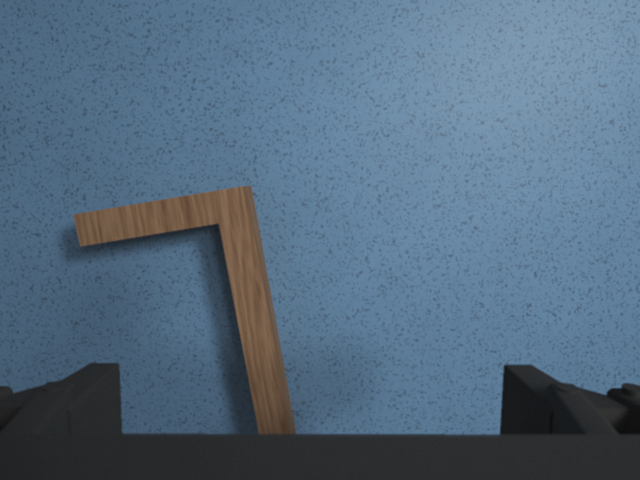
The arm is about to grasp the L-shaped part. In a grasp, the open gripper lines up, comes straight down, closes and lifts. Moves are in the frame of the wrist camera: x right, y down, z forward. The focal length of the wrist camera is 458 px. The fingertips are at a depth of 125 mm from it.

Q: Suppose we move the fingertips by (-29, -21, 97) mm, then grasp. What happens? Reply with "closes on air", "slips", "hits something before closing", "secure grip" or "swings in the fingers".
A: secure grip

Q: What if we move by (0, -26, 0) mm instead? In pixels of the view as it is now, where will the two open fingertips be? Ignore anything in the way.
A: (121, 306) and (501, 308)

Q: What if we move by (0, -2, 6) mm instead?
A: (130, 388) and (493, 390)

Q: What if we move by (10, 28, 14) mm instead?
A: (173, 477) and (516, 478)

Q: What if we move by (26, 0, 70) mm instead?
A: (253, 344) and (496, 345)

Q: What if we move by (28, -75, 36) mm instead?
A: (244, 151) and (539, 154)

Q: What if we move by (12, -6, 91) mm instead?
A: (229, 321) and (450, 323)
